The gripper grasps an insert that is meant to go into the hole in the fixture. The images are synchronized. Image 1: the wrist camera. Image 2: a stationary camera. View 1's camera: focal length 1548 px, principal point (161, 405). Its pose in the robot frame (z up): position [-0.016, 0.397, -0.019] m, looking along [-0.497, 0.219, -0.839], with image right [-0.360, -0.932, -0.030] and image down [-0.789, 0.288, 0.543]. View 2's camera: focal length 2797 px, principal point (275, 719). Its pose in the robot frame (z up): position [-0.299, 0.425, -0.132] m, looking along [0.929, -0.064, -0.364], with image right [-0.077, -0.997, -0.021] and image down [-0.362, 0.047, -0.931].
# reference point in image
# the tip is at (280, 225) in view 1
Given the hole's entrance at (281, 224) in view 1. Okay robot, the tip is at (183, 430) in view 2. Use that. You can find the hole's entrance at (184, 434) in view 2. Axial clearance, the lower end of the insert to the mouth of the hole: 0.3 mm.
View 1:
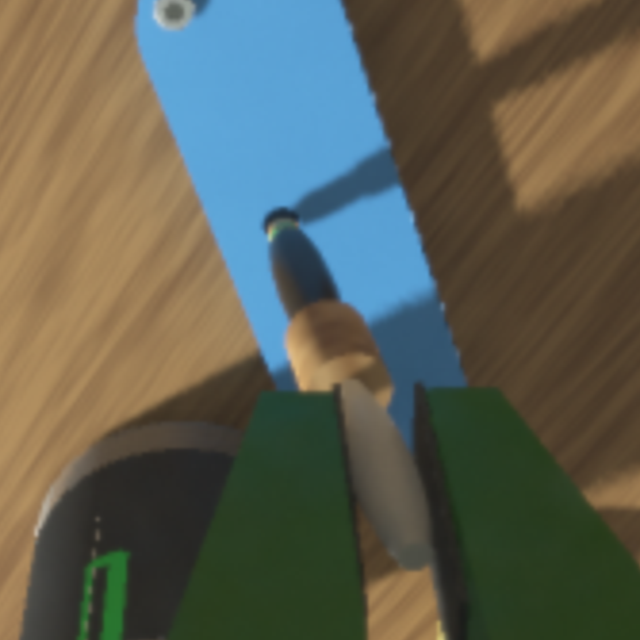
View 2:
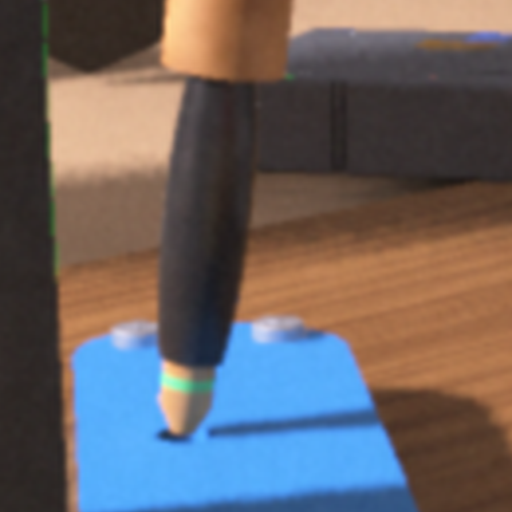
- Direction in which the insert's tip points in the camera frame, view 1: [-0.11, -0.53, 0.84]
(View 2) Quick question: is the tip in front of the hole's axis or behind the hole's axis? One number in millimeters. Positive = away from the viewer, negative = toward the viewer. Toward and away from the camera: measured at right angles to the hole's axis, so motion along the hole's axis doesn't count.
0.0
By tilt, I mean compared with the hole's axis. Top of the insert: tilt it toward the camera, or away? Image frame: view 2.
Away
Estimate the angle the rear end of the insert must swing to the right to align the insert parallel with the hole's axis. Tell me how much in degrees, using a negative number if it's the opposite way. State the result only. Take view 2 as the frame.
-8
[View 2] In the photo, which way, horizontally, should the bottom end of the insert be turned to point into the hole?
Right
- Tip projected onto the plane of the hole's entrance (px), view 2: (183, 434)
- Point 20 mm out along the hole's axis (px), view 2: (175, 166)
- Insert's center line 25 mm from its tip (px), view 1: (322, 327)
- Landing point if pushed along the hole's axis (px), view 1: (280, 224)
